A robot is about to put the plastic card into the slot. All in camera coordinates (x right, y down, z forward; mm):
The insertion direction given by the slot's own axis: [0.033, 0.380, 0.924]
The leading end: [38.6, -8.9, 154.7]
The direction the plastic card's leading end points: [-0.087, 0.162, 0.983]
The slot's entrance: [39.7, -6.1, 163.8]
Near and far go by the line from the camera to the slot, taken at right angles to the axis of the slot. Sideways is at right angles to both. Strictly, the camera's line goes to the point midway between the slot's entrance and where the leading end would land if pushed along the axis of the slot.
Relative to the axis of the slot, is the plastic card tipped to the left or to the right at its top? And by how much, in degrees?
right, 12°

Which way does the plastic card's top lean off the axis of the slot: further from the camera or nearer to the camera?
nearer

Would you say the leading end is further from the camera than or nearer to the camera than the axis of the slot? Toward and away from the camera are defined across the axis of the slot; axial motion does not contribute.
nearer

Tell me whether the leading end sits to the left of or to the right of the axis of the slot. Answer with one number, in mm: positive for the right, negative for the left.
-0.3
